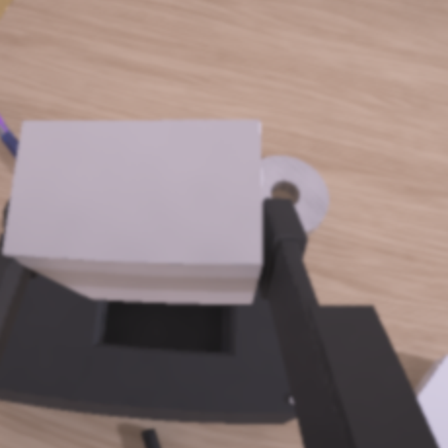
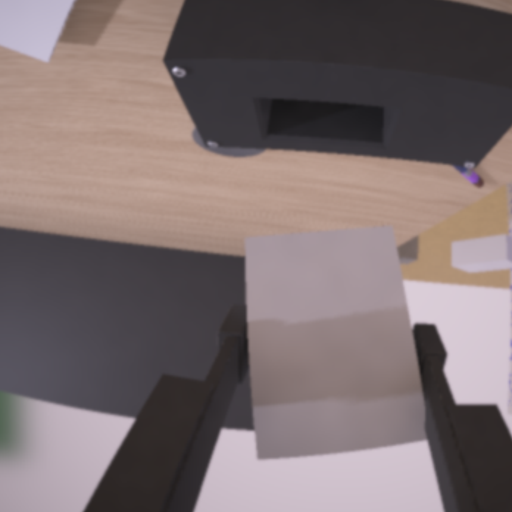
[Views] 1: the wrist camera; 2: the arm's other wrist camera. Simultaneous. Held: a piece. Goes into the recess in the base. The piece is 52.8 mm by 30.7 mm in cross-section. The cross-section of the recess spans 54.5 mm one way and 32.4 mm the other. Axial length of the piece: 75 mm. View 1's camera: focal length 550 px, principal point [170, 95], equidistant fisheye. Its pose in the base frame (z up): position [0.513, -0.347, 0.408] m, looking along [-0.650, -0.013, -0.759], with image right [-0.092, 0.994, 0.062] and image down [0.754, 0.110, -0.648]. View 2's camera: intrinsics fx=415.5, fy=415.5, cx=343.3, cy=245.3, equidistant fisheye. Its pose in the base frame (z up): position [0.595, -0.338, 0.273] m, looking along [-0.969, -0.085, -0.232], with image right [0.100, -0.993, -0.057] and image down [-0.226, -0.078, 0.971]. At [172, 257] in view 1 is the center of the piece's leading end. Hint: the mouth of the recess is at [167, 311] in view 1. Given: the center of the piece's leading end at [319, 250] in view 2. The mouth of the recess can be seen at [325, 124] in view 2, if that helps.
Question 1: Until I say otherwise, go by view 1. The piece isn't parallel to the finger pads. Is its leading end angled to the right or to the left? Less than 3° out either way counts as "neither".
Right

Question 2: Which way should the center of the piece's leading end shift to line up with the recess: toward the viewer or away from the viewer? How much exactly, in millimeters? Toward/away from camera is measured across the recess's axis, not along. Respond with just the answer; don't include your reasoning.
1.5 mm toward

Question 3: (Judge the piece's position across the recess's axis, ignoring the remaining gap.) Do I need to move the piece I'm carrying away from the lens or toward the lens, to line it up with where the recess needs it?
I need to move it toward the lens.

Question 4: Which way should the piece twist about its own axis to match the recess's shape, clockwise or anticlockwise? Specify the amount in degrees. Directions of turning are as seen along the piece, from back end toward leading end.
0°

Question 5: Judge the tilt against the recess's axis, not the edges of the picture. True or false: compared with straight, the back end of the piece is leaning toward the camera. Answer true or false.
true

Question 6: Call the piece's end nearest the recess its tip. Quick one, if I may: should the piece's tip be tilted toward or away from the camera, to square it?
Toward

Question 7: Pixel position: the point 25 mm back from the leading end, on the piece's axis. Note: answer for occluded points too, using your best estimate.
[162, 241]

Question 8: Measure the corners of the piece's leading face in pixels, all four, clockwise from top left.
[98, 211], [252, 213], [251, 303], [91, 298]

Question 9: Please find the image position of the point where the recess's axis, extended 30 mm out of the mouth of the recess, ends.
[171, 287]

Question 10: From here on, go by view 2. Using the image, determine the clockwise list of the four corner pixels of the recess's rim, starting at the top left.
[257, 100], [395, 110], [383, 147], [266, 138]

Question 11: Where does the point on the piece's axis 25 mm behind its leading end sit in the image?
[325, 311]

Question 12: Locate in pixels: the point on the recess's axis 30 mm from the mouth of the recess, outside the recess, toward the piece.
[320, 189]

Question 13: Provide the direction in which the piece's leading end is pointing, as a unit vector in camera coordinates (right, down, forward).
[-0.12, -0.89, 0.44]

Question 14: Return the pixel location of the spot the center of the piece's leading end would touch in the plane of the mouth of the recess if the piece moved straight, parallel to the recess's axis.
[328, 126]

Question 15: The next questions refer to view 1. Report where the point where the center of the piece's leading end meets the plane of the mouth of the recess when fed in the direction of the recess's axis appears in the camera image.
[163, 307]
